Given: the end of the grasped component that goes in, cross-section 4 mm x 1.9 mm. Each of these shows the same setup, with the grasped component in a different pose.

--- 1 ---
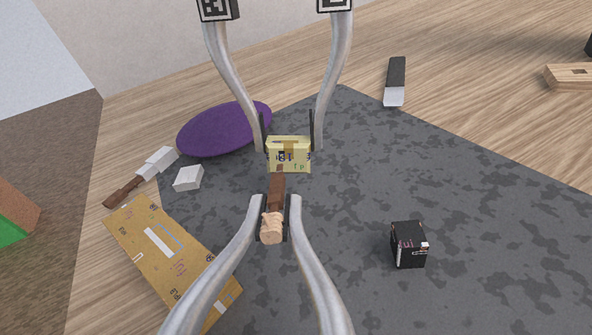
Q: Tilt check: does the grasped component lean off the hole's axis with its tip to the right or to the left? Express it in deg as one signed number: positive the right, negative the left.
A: -1
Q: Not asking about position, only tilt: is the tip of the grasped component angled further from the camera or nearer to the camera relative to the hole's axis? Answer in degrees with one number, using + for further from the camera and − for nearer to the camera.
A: -3
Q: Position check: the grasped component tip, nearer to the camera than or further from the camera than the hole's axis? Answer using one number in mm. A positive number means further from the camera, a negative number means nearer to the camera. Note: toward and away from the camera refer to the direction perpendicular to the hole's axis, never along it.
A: 3
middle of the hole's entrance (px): [281, 152]
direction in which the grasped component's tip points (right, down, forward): [0.02, -0.54, 0.84]

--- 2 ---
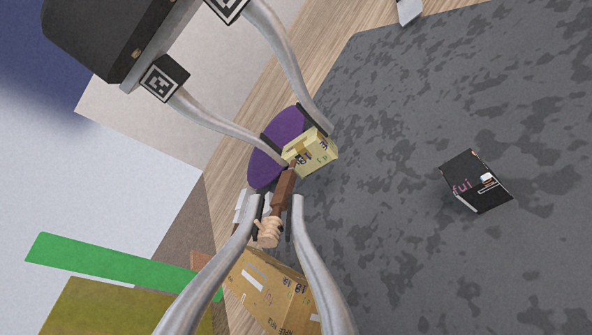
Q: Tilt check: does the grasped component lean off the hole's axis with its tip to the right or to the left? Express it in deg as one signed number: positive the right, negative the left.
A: 6
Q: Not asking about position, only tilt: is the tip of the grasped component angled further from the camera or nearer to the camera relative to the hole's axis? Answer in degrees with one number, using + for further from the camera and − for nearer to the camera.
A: -6
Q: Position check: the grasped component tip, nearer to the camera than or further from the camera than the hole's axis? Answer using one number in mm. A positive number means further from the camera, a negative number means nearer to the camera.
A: -2
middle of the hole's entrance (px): [297, 156]
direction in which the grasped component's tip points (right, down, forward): [0.21, -0.64, 0.74]

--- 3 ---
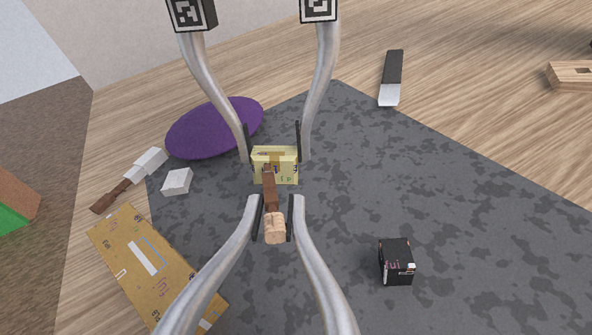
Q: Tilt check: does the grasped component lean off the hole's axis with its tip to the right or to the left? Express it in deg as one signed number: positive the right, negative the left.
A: -11
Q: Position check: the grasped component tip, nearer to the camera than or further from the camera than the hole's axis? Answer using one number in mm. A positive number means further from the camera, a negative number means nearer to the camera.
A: -1
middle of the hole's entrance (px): [267, 164]
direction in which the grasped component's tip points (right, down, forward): [-0.16, -0.54, 0.82]

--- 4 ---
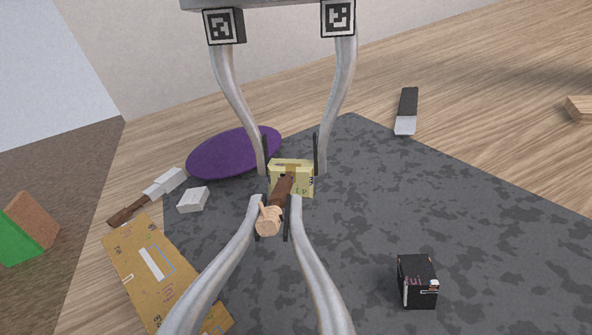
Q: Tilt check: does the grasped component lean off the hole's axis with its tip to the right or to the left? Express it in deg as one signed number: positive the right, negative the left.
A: 3
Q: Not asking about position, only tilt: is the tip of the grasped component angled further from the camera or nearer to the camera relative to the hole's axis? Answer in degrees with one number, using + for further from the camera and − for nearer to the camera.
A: -1
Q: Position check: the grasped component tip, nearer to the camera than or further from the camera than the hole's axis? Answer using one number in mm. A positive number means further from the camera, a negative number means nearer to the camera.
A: -3
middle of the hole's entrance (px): [283, 175]
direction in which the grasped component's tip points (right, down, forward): [0.15, -0.39, 0.91]

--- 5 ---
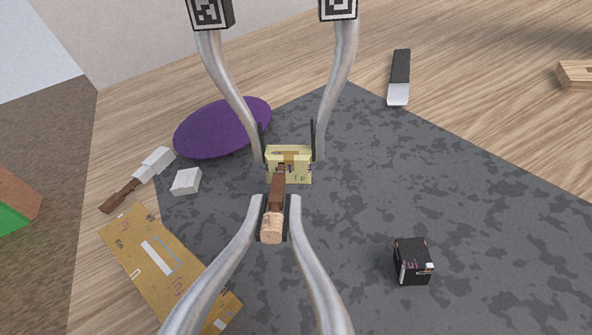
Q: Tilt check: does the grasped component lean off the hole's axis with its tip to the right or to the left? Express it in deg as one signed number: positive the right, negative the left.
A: 0
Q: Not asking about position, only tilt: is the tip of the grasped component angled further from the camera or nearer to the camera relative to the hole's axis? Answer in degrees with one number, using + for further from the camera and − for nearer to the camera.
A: 0
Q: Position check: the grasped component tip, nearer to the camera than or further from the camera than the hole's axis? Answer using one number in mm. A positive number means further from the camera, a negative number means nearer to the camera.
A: 0
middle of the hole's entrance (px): [281, 163]
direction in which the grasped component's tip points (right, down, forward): [0.03, -0.54, 0.84]

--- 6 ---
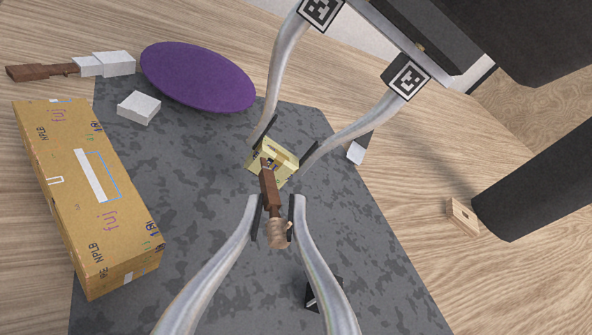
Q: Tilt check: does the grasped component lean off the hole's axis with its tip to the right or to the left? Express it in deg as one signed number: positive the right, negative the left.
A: -16
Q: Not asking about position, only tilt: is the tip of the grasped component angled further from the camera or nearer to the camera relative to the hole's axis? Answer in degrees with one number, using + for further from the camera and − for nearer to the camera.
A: -9
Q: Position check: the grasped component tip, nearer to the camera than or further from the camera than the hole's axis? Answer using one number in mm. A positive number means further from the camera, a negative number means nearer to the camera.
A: -5
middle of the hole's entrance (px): [270, 159]
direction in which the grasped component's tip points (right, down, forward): [-0.22, -0.67, 0.71]

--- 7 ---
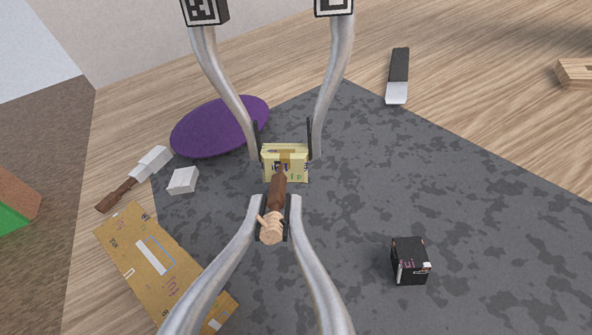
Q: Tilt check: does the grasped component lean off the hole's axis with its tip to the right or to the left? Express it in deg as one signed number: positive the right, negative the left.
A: 0
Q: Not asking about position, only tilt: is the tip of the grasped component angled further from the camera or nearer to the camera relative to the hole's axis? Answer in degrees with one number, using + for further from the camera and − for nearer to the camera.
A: 0
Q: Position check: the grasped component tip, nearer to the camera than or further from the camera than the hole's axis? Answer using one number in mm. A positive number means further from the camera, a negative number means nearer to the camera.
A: 1
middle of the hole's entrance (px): [277, 162]
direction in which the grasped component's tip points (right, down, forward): [0.03, -0.54, 0.84]

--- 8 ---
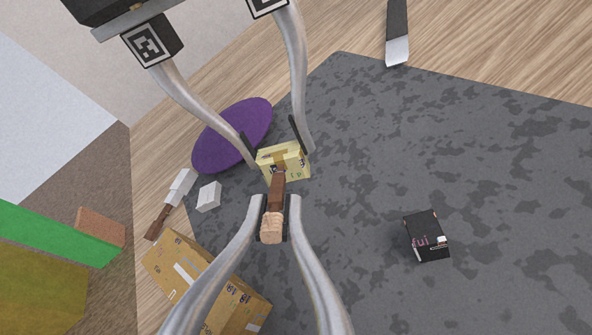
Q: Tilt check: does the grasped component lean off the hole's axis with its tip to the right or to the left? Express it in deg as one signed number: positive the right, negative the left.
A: 1
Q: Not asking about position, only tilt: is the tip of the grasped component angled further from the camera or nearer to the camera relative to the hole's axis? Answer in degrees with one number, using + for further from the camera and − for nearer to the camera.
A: 4
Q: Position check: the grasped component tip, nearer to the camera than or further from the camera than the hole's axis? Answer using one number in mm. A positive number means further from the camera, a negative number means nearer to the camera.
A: -2
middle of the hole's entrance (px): [273, 166]
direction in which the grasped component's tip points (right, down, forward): [0.03, -0.54, 0.84]
